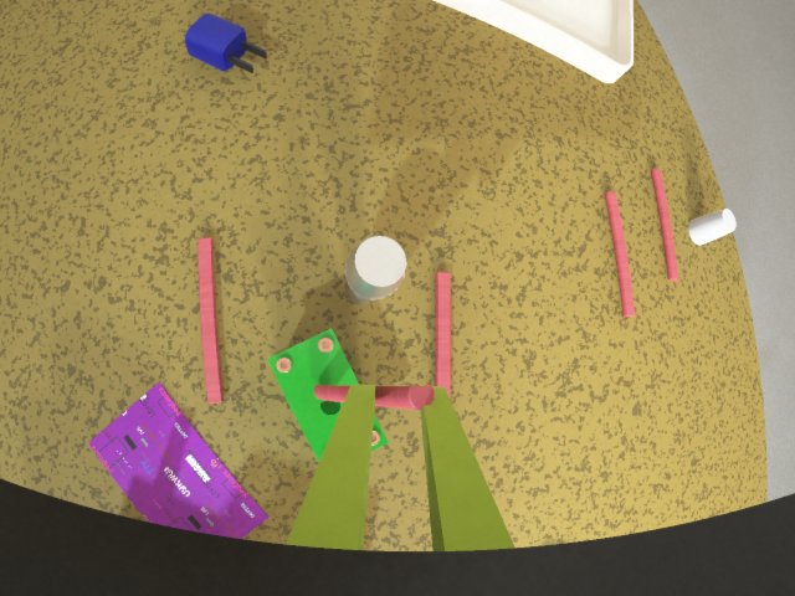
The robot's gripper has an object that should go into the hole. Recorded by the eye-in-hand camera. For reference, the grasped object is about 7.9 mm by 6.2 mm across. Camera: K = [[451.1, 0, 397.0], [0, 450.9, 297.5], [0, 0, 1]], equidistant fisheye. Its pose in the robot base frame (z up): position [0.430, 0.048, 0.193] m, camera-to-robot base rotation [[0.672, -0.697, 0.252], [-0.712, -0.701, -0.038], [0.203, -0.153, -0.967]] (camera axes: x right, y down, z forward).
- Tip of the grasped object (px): [322, 390]
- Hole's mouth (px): [330, 404]
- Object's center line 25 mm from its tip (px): [344, 391]
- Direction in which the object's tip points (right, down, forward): [-0.46, 0.17, 0.87]
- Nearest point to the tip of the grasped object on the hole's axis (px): [330, 405]
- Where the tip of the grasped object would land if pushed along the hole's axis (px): [322, 390]
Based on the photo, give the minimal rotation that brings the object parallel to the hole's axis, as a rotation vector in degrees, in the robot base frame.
[-10, -12, 0]
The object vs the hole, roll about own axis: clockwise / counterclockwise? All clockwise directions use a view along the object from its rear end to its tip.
Clockwise
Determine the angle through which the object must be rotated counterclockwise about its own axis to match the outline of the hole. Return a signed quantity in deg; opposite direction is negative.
+28
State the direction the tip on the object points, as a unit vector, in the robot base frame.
[-0.21, 0.18, -0.96]
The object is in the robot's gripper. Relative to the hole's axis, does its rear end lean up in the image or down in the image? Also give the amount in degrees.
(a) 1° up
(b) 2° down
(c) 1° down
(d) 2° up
d
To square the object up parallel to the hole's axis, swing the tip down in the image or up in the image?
Up
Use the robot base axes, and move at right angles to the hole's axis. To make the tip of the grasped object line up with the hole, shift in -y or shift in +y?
-y
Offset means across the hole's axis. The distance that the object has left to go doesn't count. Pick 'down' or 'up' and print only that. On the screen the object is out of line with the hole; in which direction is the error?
up
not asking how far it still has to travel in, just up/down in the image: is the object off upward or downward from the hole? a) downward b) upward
b
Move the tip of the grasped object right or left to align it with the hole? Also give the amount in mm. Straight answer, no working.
3.4 mm right
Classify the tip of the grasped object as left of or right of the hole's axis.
Left
